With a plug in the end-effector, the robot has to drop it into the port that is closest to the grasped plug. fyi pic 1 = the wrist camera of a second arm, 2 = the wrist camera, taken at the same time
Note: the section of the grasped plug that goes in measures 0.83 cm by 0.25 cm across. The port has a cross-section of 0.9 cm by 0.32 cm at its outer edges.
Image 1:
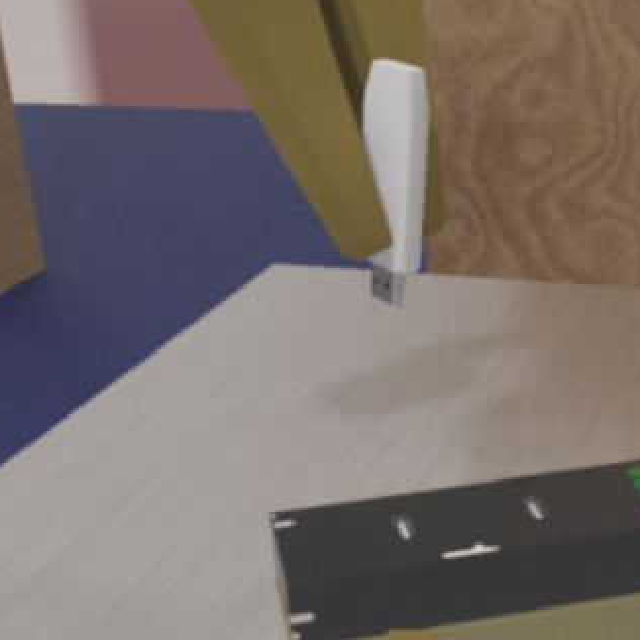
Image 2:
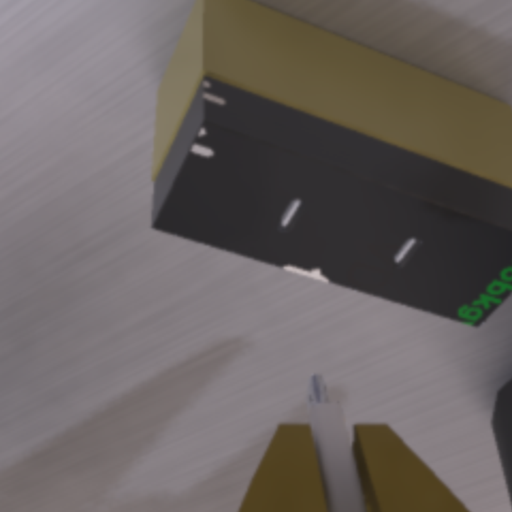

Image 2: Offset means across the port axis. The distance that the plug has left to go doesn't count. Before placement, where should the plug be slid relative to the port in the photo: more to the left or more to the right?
It should be slid more to the left.

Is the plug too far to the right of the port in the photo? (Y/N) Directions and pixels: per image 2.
Y

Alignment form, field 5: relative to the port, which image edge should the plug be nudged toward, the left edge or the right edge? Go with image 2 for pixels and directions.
Left edge

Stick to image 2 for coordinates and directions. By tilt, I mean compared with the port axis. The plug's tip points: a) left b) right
a

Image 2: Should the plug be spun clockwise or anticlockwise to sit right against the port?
clockwise

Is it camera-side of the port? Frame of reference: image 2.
Yes.

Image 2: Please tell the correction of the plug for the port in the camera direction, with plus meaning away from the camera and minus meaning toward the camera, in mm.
+2.3 mm

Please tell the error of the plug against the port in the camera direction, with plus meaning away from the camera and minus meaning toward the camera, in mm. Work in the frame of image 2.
-2.3 mm

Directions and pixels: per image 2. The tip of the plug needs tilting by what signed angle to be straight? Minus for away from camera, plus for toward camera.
-3°

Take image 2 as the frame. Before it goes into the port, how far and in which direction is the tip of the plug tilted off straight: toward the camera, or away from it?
3° toward the camera
